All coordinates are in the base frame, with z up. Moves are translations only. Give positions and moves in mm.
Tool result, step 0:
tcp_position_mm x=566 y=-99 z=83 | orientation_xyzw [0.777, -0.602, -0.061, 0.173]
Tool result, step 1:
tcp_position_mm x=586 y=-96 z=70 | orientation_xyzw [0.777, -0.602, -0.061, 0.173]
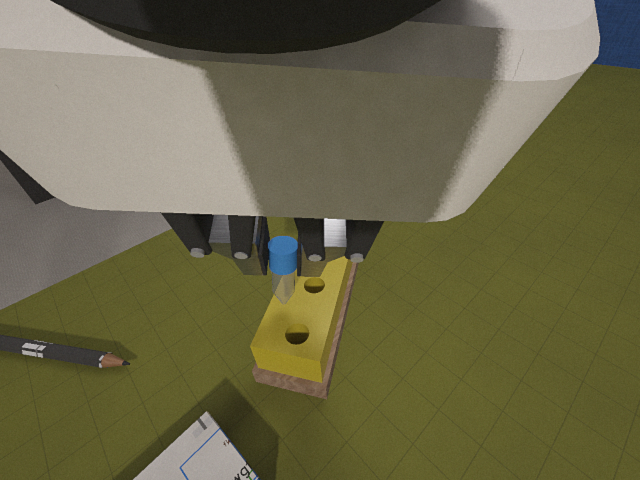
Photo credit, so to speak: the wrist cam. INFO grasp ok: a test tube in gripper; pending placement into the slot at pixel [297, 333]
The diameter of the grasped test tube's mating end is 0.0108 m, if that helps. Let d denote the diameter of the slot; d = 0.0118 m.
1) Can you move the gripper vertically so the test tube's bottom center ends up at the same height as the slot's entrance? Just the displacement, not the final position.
x=0 y=0 z=-7
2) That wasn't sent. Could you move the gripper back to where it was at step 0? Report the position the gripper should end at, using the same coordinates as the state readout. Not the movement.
x=566 y=-99 z=83
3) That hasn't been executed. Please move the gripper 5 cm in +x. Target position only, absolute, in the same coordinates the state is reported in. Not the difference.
x=636 y=-96 z=70
